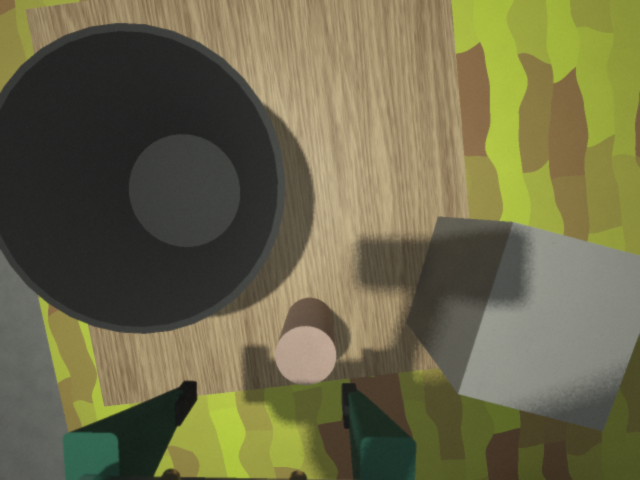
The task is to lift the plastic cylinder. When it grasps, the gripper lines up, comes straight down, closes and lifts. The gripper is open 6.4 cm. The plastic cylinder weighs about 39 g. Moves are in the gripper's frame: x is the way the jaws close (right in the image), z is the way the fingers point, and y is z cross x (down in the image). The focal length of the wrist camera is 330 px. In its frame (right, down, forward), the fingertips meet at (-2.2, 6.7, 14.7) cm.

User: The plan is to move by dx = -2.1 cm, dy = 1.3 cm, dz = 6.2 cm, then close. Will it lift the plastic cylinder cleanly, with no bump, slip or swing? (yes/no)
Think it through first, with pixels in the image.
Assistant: Open fingertips: (202, 356) and (302, 357)
Their height above the table: 1.8 cm
Way in: a finger hits the plastic cylinder at (299, 381).
Answer: no

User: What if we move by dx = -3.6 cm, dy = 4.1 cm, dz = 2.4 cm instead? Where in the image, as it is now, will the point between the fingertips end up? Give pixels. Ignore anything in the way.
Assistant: (209, 440)

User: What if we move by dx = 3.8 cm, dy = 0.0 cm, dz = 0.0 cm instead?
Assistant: (356, 392)

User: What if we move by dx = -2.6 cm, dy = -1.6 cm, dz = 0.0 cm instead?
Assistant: (209, 355)

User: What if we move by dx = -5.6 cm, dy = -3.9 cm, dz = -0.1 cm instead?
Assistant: (139, 305)
